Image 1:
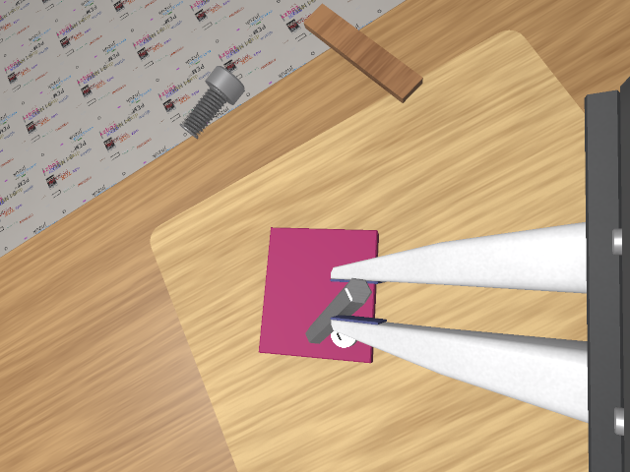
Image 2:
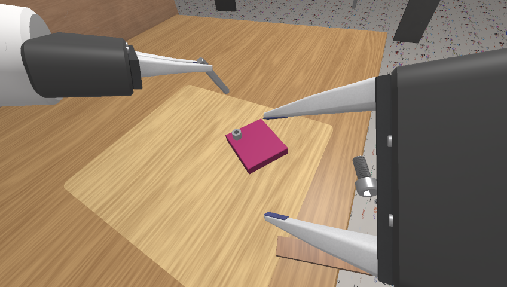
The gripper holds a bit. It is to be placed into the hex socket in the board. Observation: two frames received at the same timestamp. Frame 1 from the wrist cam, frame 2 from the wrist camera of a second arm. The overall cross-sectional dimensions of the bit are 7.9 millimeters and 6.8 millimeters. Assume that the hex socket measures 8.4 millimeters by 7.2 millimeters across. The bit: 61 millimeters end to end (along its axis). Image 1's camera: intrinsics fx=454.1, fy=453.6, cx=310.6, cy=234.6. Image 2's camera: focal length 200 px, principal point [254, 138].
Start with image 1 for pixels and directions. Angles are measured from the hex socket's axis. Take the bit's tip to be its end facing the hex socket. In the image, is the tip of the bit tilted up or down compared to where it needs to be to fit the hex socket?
down

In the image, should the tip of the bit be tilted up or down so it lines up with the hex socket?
up

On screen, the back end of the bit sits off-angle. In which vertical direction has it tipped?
Up

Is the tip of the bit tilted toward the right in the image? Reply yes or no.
no

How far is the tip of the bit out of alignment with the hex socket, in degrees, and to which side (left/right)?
23 degrees, left
